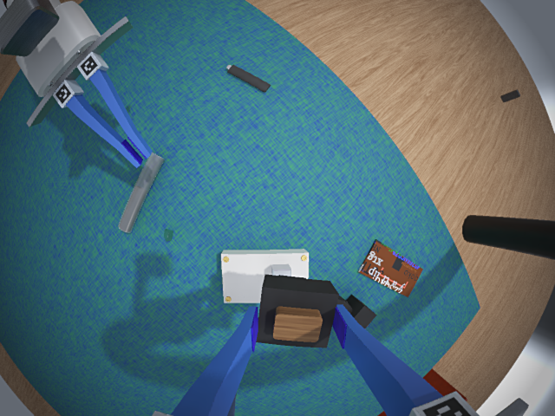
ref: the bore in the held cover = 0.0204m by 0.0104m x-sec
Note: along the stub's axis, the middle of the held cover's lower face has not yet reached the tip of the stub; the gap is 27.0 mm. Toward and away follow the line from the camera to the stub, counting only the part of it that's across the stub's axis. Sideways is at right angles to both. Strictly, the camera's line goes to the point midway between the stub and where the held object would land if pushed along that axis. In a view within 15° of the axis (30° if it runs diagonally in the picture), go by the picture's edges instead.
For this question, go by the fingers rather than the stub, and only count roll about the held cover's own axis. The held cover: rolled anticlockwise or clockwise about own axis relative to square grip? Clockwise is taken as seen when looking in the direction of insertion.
clockwise
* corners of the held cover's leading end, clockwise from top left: [278, 274], [306, 277], [304, 293], [276, 290]
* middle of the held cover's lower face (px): [291, 284]
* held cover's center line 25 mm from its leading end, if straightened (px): [296, 294]
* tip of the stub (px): [282, 273]
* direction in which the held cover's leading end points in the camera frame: [0.00, 0.00, 1.00]
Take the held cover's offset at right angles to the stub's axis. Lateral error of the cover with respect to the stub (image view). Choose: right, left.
Right
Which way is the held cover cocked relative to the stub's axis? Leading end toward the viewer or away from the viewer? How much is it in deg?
4 degrees away
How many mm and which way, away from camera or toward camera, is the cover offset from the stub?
3.0 mm away from the camera.
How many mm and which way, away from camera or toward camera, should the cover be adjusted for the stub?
3.0 mm toward the camera.
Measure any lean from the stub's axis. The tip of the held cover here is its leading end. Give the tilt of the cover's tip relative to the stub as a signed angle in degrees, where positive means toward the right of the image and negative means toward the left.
+6°
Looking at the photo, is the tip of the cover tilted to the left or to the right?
To the right.
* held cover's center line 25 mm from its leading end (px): [292, 294]
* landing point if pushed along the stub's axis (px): [286, 274]
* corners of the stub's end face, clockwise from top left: [274, 271], [290, 270], [290, 276], [274, 277]
